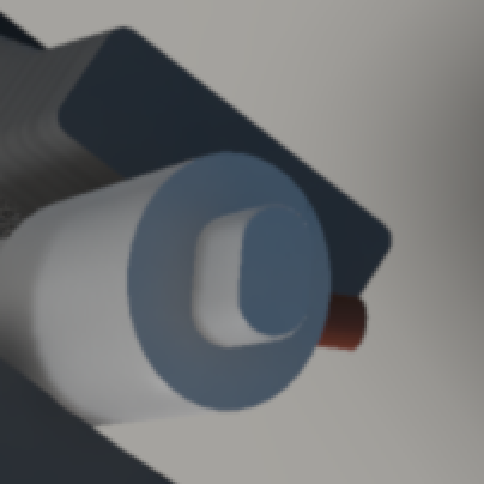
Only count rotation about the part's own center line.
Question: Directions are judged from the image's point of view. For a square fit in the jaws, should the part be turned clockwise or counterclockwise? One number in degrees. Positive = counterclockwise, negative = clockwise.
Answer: -30

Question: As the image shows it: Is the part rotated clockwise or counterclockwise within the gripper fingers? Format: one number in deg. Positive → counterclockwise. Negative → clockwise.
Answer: 30
